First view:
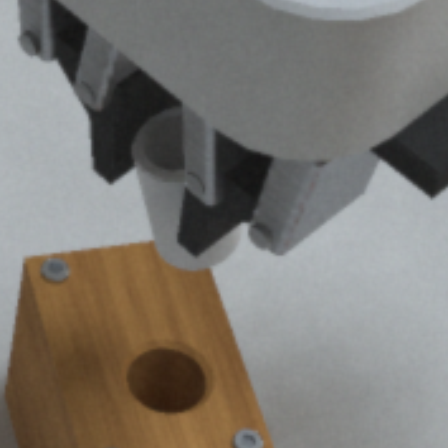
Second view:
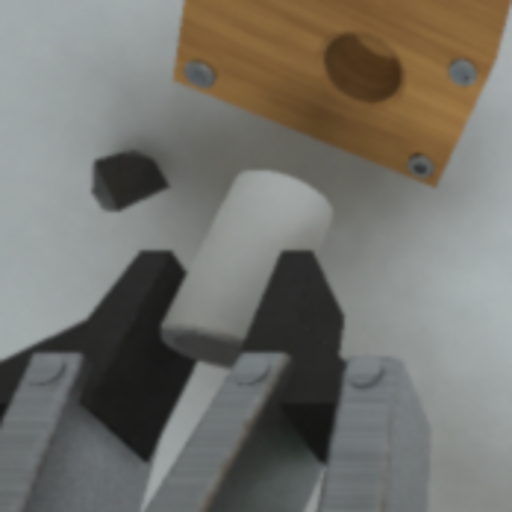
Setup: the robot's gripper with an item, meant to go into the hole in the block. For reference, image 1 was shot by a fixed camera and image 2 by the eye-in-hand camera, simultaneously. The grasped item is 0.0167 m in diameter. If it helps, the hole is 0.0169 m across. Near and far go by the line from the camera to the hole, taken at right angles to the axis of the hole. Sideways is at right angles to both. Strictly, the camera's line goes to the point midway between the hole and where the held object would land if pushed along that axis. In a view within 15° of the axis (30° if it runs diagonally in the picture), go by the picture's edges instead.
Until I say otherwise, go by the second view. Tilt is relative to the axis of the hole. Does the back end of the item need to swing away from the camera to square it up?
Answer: No
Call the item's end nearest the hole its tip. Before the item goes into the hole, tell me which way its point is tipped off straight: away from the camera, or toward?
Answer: Toward
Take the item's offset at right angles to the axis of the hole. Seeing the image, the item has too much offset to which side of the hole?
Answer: The left
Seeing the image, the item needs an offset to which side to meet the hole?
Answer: The right
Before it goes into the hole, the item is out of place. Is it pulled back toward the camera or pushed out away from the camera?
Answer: Pushed out
